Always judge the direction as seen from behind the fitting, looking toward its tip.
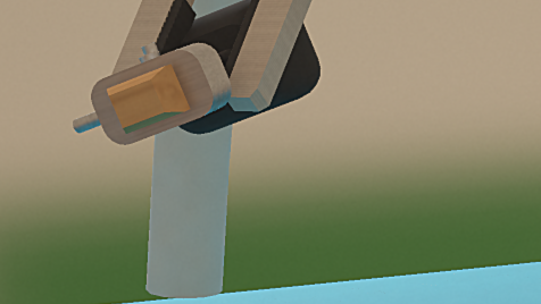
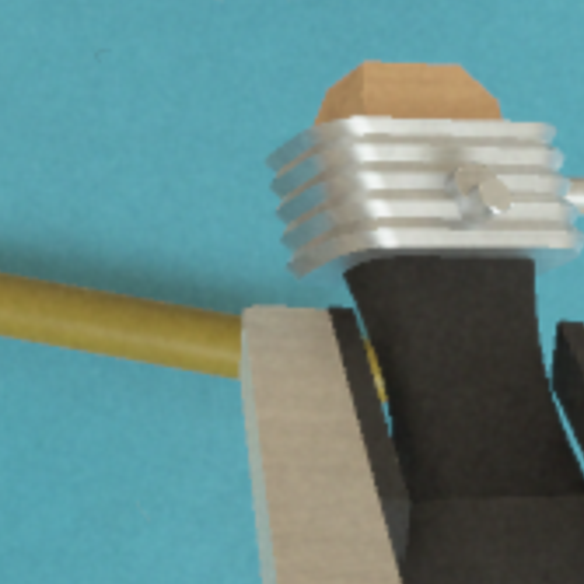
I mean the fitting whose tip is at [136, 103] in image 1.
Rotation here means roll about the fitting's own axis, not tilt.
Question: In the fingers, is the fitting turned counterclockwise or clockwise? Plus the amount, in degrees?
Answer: clockwise, 20 degrees
